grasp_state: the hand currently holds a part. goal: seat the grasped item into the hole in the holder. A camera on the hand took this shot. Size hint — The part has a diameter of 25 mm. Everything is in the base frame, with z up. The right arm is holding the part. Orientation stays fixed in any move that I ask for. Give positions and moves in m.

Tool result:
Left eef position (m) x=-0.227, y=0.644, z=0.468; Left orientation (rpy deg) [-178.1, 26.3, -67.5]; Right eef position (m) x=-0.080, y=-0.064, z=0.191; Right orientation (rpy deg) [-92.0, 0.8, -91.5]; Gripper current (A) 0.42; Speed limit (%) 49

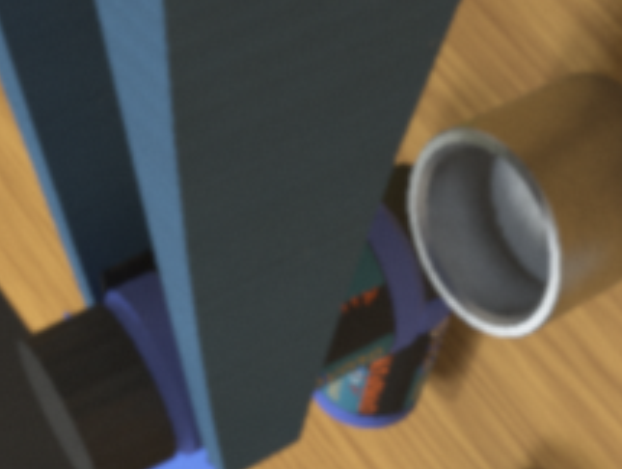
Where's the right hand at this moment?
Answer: x=-0.080, y=-0.064, z=0.191
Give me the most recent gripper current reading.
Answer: 0.42 A
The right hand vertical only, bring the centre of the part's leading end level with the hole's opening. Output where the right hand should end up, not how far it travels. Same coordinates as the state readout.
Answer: x=-0.080, y=-0.064, z=0.173
